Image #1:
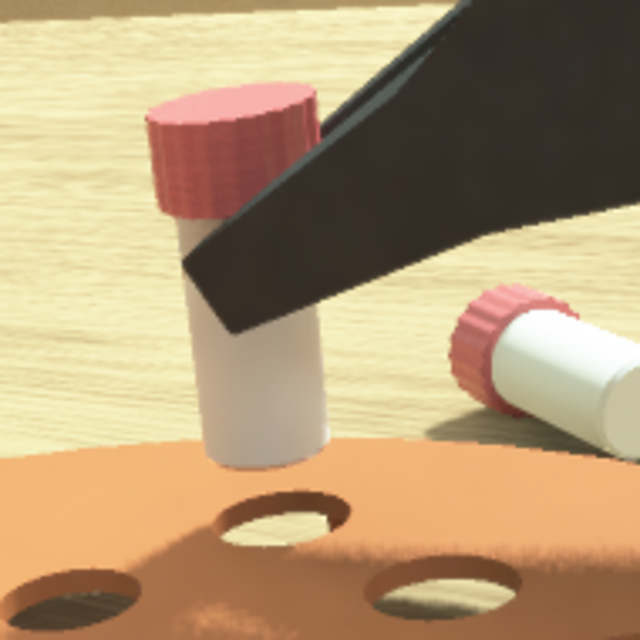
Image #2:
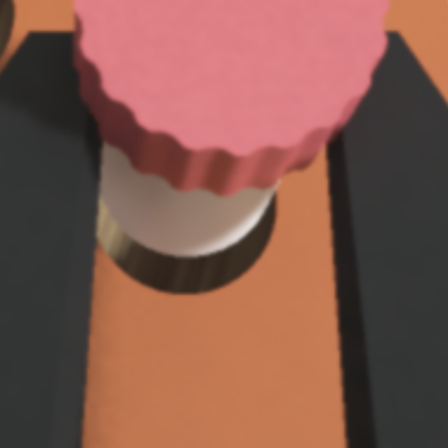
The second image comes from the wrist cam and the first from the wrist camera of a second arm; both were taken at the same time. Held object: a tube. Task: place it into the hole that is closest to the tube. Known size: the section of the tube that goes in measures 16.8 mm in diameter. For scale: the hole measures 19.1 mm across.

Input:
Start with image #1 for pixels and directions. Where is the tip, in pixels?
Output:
(267, 450)
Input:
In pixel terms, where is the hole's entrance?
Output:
(281, 517)
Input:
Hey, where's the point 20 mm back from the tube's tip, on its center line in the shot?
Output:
(251, 303)
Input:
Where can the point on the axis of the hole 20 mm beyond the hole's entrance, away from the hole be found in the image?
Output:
(266, 376)
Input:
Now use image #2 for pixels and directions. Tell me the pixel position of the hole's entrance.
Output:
(184, 201)
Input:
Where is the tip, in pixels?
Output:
(185, 171)
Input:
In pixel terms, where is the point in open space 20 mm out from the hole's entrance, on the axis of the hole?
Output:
(200, 149)
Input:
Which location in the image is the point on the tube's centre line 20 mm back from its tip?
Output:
(202, 110)
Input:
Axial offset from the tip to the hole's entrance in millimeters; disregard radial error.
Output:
10.0 mm
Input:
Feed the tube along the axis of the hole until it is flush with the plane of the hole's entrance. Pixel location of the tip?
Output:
(178, 195)
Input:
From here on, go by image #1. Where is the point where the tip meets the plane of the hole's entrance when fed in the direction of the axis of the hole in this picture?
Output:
(275, 519)
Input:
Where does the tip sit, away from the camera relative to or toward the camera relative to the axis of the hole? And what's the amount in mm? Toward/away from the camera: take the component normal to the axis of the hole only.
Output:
Toward, 0.4 mm
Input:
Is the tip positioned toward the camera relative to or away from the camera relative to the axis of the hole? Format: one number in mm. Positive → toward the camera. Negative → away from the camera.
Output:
0.4
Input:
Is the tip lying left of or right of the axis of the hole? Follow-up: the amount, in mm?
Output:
Left, 0.8 mm
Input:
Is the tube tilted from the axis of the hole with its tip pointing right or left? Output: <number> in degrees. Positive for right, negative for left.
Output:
0
